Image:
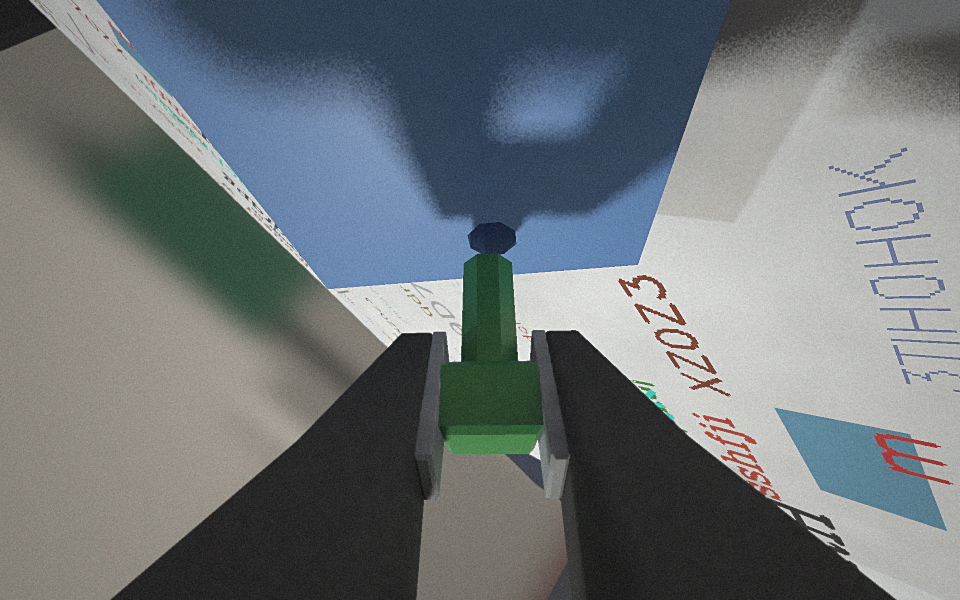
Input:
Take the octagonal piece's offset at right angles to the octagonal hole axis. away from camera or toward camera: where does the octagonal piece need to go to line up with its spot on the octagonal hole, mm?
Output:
away from camera, 1.3 mm
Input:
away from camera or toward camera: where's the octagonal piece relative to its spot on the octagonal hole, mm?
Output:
toward camera, 1.3 mm
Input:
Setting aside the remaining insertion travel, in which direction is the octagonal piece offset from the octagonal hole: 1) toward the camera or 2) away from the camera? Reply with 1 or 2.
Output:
1
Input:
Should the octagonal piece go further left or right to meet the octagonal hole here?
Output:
right
